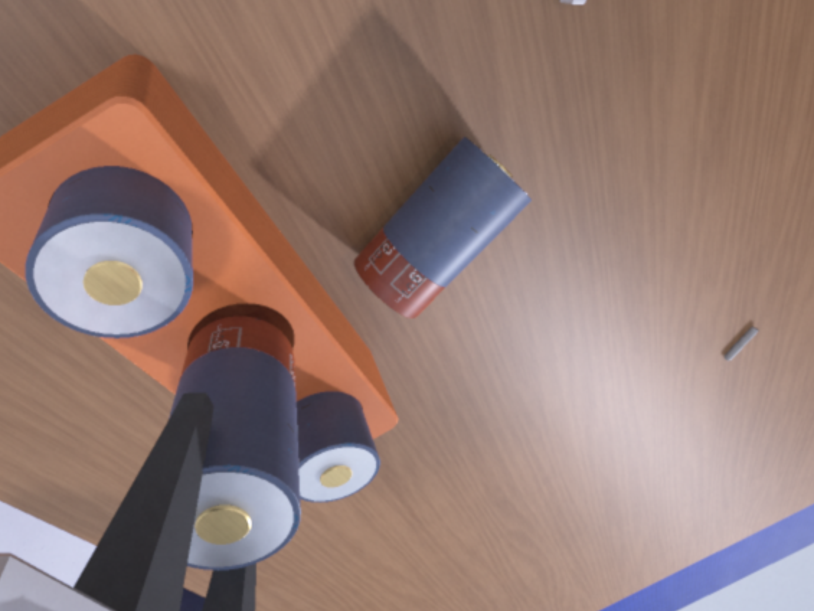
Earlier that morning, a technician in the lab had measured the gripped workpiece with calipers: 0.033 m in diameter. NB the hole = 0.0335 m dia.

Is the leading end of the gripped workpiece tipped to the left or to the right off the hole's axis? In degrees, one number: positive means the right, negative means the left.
+7
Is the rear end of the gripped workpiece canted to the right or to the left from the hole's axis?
left
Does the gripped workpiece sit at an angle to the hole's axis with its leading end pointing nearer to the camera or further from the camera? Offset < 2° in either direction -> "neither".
further
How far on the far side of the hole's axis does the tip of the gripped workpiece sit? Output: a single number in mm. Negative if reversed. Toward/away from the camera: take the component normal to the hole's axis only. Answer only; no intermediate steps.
+2.5
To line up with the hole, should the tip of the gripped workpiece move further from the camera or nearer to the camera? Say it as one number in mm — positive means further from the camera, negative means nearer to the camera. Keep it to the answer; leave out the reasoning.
-2.5
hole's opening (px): [242, 344]
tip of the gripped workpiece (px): [241, 360]
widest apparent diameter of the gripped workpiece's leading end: 107 px
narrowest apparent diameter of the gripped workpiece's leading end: 86 px
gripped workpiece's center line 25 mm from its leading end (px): [235, 412]
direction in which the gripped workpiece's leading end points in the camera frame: [-0.17, -0.48, 0.86]
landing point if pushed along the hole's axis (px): [240, 351]
